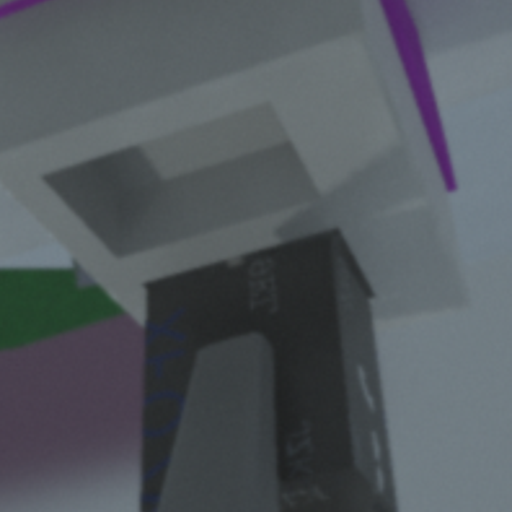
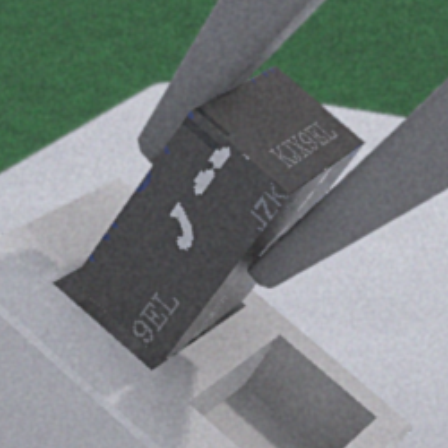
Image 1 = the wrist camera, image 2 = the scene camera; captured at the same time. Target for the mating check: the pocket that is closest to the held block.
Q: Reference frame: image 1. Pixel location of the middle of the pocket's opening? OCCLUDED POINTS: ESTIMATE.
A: [261, 290]
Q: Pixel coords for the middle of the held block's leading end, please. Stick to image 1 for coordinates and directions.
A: [260, 297]
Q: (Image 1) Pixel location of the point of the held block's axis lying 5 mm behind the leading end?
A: [261, 323]
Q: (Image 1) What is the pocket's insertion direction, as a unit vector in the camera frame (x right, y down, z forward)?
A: [-0.08, -0.84, 0.53]
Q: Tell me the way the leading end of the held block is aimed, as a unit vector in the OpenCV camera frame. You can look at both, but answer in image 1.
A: [-0.05, -0.82, 0.57]
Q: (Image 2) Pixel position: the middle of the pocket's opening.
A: [152, 294]
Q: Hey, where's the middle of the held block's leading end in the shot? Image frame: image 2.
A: [161, 290]
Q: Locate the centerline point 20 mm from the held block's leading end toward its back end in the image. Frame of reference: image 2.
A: [224, 204]
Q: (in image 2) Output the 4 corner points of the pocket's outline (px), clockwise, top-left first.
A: [52, 282], [153, 226], [246, 305], [151, 370]
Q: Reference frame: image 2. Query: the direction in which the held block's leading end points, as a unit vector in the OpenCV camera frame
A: [-0.50, 0.72, 0.48]
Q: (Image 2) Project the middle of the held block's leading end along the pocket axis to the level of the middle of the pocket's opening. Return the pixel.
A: [156, 298]
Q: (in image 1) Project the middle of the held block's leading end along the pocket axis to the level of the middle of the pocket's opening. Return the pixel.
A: [259, 288]
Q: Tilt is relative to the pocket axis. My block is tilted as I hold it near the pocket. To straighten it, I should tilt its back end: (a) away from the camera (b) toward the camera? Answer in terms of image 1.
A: a
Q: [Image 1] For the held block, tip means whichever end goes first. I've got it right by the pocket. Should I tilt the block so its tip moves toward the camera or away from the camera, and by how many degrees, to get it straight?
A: Tip toward the camera, 2°
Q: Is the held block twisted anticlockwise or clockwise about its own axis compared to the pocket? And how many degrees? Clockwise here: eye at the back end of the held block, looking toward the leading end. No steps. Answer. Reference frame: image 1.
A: 2° anticlockwise
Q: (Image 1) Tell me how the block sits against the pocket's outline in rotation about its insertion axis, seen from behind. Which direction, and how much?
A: Counterclockwise, 2 degrees
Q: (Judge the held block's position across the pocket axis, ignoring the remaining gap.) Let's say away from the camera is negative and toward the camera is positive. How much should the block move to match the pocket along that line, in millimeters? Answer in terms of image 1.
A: -1 mm
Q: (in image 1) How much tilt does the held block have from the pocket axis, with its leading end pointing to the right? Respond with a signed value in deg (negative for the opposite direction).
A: +1
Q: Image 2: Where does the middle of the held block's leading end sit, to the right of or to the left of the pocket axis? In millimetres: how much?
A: 1 mm right
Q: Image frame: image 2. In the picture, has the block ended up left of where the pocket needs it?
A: No
